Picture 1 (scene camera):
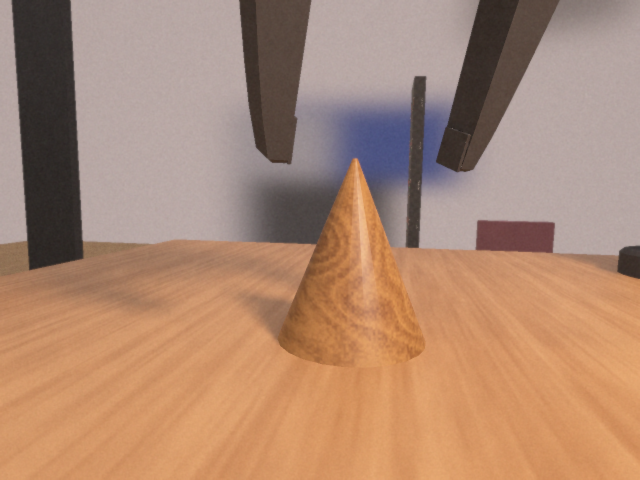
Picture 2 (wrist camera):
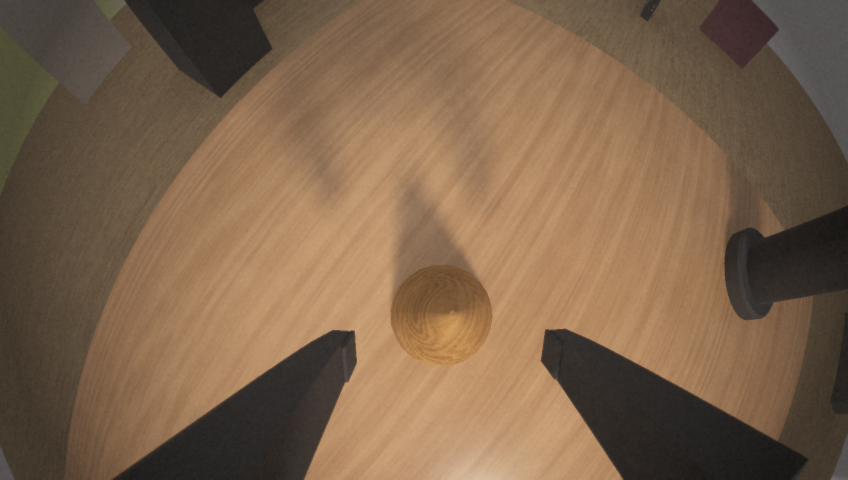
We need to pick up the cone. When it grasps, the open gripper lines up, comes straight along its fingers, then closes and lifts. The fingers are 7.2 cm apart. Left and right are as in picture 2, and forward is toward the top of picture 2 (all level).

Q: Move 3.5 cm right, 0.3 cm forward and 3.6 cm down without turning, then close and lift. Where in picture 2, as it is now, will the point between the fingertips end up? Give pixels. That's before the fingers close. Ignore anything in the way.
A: (514, 333)

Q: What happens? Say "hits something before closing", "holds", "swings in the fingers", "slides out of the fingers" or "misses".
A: hits something before closing

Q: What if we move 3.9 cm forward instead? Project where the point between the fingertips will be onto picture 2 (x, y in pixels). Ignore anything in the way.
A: (450, 247)

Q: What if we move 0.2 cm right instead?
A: (457, 349)

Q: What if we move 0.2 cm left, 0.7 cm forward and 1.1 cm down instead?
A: (445, 329)

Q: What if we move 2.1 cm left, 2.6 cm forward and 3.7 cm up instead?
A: (382, 264)

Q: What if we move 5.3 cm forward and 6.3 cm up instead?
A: (470, 115)

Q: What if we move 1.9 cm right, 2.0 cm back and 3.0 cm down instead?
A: (485, 382)

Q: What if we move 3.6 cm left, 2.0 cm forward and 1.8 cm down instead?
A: (365, 298)

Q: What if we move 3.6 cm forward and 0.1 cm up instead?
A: (450, 256)
